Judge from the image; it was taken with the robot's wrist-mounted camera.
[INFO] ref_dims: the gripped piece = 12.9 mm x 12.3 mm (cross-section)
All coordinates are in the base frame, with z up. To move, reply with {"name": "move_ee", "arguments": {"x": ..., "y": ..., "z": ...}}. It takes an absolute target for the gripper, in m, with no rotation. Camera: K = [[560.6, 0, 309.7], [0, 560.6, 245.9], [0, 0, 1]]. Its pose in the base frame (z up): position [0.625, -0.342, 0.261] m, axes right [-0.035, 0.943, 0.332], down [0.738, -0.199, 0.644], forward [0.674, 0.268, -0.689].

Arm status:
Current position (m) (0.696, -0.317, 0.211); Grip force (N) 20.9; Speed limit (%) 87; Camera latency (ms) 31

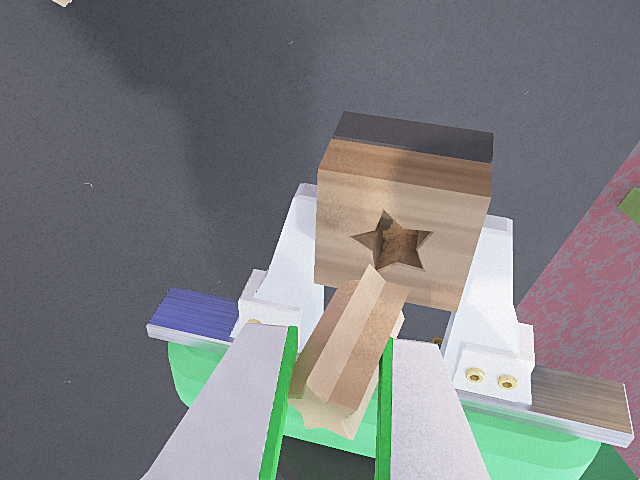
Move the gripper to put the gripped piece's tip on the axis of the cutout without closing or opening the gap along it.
{"name": "move_ee", "arguments": {"x": 0.698, "y": -0.317, "z": 0.211}}
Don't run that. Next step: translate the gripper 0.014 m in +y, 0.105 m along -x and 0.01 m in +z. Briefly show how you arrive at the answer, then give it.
Now at (0.696, -0.317, 0.211)
Move by (-0.105, 0.014, 0.010)
x: 0.696 - 0.105 = 0.591
y: -0.317 + 0.014 = -0.303
z: 0.211 + 0.010 = 0.221
Answer: {"name": "move_ee", "arguments": {"x": 0.591, "y": -0.303, "z": 0.221}}
